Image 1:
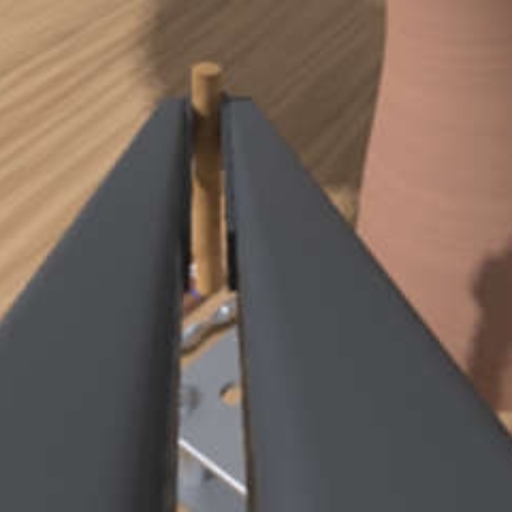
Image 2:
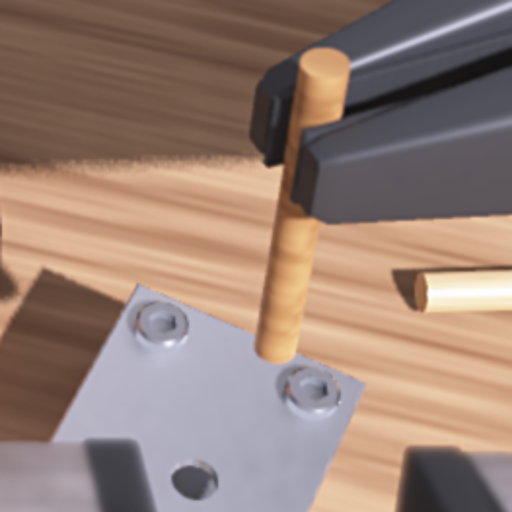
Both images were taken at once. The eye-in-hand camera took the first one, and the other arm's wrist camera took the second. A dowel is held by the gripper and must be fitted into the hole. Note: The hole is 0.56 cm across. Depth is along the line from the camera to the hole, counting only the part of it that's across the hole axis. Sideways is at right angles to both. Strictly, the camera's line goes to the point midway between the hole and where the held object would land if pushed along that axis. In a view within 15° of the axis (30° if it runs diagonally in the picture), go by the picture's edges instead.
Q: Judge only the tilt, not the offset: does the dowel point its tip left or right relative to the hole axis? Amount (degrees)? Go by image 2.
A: 7° right
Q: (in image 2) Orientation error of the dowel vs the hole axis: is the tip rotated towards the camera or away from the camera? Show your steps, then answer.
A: Tip at (274, 348)
30 mm back along its center line: (311, 140)
If it were straight, that would be at (338, 178)
The difference has a component of 31.1 px away from the camera
At about 8.17 px/mm, that's 31.1 / 8.17 = 3.8 mm
Its rear end leans asin(3.8 / 30) = 7° that way, so its tip points towards the camera
Answer: Towards
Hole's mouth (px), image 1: (235, 391)
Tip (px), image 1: (209, 287)
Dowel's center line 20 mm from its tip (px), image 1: (207, 181)
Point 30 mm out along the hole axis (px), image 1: (204, 255)
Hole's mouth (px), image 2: (194, 479)
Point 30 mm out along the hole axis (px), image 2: (240, 347)
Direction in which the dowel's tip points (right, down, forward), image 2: [0.06, 0.69, 0.72]
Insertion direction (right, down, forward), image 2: [0.00, 0.56, 0.83]
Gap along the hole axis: 27.0 mm
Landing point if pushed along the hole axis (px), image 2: (230, 466)
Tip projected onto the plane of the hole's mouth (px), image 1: (237, 412)
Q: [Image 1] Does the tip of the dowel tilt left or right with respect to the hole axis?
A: Left
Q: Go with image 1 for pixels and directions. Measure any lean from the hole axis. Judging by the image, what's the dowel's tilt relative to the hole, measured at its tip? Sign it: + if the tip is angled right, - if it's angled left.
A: -10°
